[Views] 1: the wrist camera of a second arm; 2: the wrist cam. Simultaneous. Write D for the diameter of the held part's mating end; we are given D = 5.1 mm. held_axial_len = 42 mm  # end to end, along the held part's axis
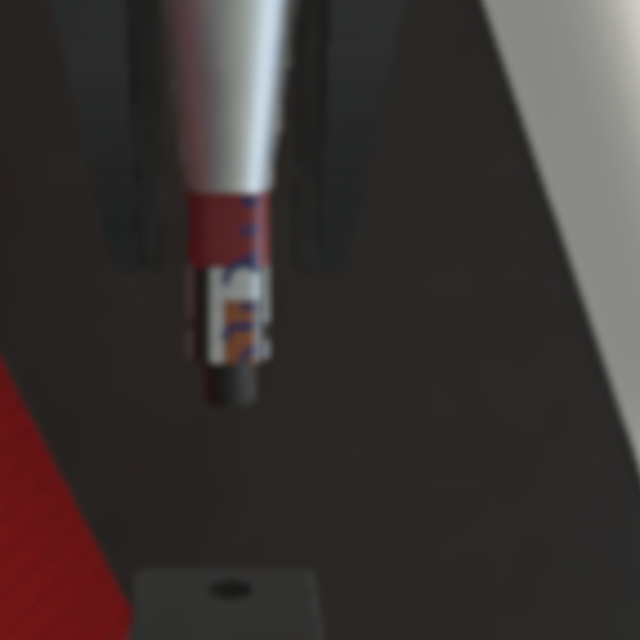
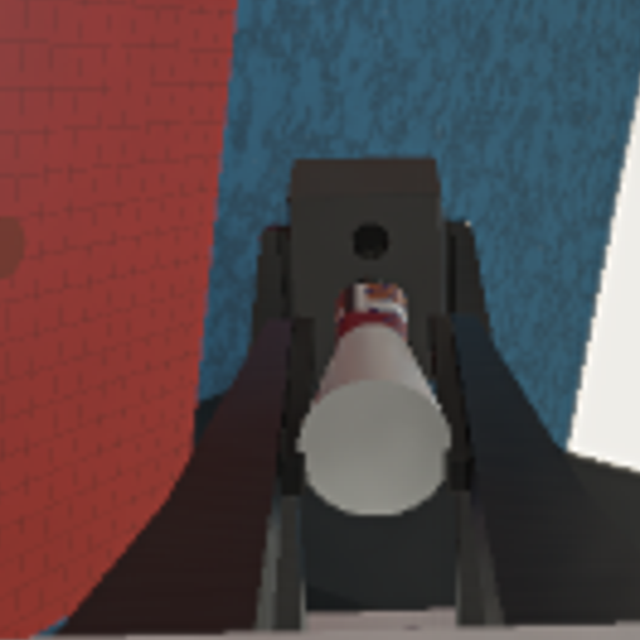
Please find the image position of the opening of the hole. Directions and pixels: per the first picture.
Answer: (229, 589)
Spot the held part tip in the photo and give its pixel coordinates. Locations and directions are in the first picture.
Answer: (228, 400)
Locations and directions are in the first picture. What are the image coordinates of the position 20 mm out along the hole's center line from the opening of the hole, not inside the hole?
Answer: (229, 417)
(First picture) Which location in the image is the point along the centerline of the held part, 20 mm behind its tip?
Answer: (228, 193)
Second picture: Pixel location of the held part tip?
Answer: (370, 295)
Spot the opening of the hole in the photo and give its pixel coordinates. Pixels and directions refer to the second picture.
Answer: (370, 241)
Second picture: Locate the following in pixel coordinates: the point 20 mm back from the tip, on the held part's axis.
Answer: (372, 357)
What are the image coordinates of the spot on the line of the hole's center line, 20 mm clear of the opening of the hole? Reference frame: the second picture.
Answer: (371, 290)
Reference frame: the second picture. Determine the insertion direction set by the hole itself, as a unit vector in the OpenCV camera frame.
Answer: [-0.02, -0.41, 0.91]
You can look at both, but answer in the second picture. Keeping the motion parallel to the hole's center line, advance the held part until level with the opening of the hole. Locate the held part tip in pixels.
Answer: (369, 241)
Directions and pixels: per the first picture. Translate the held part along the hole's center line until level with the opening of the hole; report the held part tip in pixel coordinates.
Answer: (229, 589)
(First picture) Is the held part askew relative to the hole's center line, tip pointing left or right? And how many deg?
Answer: 0 degrees
